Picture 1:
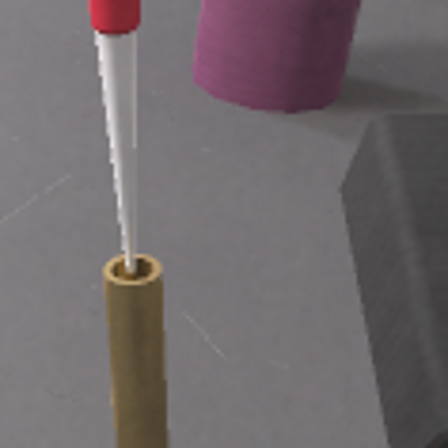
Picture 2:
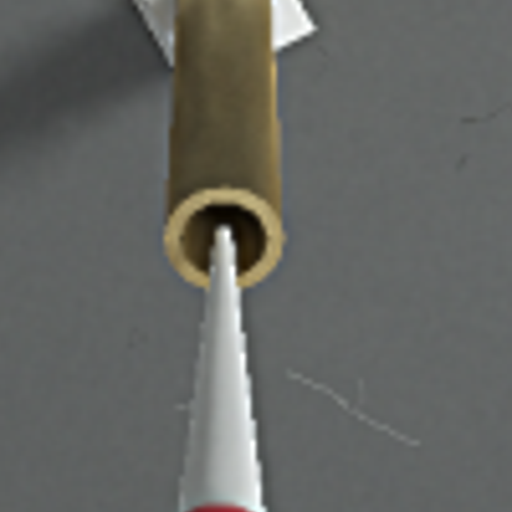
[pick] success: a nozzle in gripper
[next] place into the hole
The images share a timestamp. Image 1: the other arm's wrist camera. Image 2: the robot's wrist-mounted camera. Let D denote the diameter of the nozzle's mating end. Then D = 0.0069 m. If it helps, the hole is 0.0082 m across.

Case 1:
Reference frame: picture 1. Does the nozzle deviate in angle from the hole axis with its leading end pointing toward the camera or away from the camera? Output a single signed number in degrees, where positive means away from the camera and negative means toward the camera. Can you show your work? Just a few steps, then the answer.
If it were straight, the nozzle would be seen about 58° from end-on
It's seen about 57° from end-on
Its rear end leans 58 - 57 = 1° toward the camera, so its leading end points away from the camera
So: 1

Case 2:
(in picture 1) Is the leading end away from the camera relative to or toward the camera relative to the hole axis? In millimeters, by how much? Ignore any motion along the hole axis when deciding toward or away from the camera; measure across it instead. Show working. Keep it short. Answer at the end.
Picture 1: leading end at [130, 270], hole at [132, 269]
Picture 2: leading end at [223, 233], hole at [223, 240]
Let g be the gap along the axis, d the offset away from picture 1's camera, and s the offset to the right in picture 1
s ≈ -0.4 mm
In picture 1 it looks -0.3 mm out along the axis: 0.85 g + 0.53 d = -0.3
In picture 2 it looks -0.1 mm across the axis (right is positive): 0.55 d - 0.83 s = -0.1
Solving: g = 0.1 mm, d = -0.8 mm
So: toward, 0.8 mm

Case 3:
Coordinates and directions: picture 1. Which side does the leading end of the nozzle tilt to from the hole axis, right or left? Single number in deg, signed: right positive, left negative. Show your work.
Leading end at [130, 270]
50 mm back along its center line: [115, 14]
If it were straight, that would be at [115, 13]
The difference has a component of 0.4 px left
At about 6.11 px/mm, that's 0.4 / 6.11 = 0.1 mm
Its rear end leans asin(0.1 / 50) = 0° that way
So: 0

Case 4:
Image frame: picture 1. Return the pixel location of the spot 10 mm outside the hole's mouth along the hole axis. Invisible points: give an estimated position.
[129, 223]

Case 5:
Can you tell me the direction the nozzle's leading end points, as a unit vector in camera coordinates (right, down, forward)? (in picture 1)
[0.09, 0.86, 0.50]

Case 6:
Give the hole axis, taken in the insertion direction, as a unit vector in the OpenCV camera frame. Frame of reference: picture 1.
[0.09, 0.86, 0.50]

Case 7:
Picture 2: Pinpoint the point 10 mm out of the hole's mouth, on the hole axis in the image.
[223, 295]

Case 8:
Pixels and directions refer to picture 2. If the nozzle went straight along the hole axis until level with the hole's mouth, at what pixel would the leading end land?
[223, 232]

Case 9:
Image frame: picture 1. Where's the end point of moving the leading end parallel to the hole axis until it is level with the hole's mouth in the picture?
[130, 271]
